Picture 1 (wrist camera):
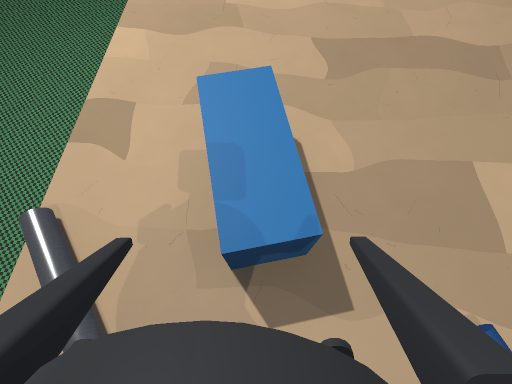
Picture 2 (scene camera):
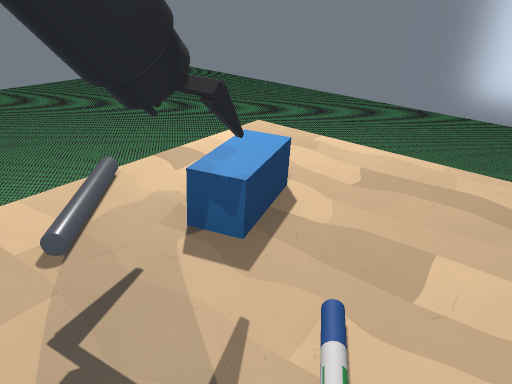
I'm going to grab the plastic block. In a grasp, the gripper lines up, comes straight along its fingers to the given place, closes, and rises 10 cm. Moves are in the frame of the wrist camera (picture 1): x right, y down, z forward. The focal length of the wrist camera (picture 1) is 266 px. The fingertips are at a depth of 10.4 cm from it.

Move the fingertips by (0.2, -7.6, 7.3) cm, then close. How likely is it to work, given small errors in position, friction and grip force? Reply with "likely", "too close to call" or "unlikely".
unlikely

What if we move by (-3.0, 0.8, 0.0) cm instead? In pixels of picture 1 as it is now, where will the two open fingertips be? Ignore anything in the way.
(55, 261) and (272, 259)

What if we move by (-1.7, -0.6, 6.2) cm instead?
(151, 213) and (288, 212)

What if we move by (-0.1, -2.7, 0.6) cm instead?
(137, 172) and (343, 171)
